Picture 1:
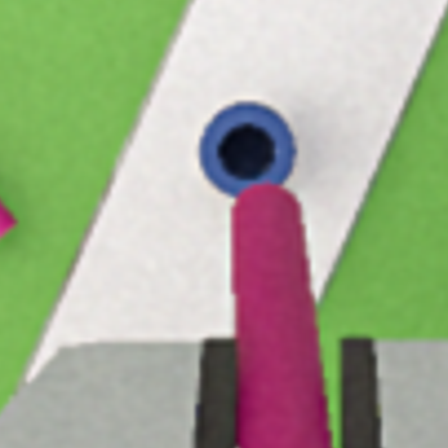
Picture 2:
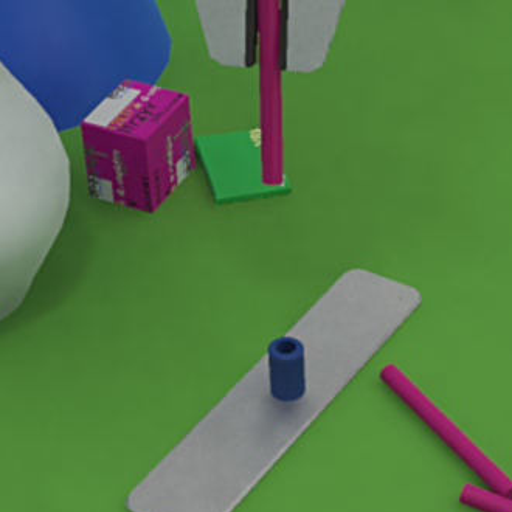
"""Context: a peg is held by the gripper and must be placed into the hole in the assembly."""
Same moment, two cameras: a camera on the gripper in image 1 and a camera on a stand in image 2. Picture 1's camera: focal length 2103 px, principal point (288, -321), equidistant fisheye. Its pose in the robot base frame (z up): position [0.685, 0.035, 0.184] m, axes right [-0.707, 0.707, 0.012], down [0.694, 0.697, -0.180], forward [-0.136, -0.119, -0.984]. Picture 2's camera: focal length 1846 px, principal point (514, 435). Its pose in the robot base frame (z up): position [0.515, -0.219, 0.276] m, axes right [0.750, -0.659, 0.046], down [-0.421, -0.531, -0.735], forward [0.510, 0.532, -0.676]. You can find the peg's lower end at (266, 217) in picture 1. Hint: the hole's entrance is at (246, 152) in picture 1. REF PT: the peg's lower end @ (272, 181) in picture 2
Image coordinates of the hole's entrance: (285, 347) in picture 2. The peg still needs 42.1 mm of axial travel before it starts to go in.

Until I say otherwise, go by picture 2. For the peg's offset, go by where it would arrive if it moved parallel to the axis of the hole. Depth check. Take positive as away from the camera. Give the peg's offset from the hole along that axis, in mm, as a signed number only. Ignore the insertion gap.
+2.3
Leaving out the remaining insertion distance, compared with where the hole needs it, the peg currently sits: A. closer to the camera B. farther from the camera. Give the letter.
B
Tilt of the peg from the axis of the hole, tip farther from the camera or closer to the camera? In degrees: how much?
closer, 16°
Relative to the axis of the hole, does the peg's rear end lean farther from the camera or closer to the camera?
farther
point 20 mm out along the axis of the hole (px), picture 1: (244, 164)
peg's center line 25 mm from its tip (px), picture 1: (280, 392)
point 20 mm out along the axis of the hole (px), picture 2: (282, 274)
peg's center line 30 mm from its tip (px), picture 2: (269, 36)
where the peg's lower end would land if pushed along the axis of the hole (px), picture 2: (280, 340)
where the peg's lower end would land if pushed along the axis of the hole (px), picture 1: (265, 177)
